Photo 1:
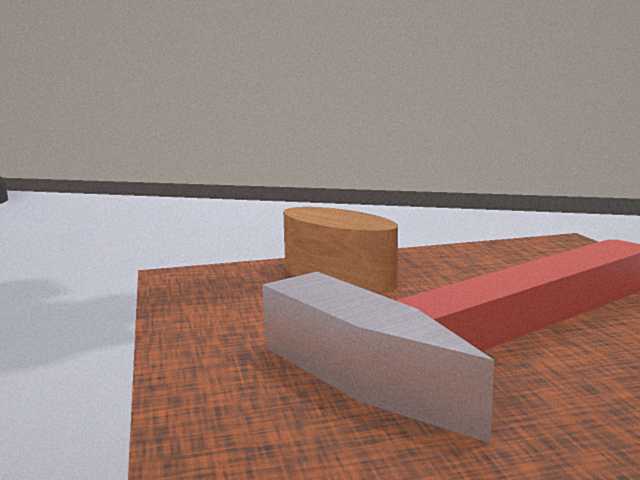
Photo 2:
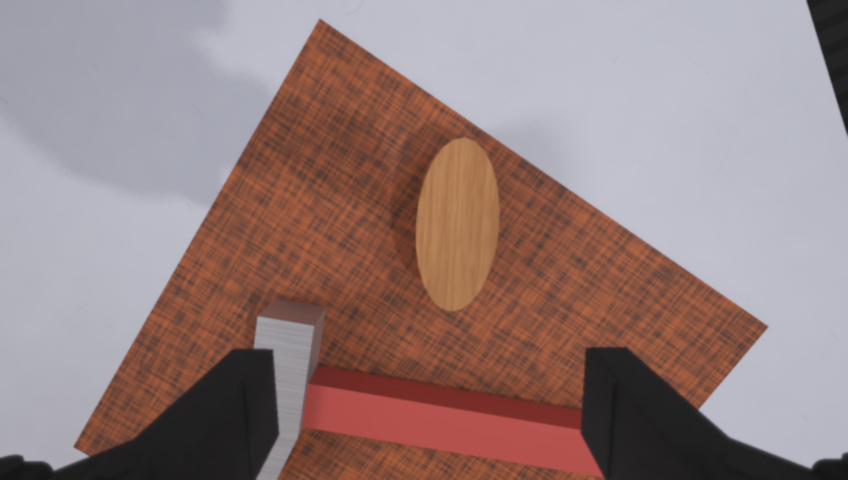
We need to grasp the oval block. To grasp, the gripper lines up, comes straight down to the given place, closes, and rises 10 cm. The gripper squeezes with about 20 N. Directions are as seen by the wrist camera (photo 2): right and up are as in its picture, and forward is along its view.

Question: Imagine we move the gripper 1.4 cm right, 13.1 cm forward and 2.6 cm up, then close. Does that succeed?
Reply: Yes
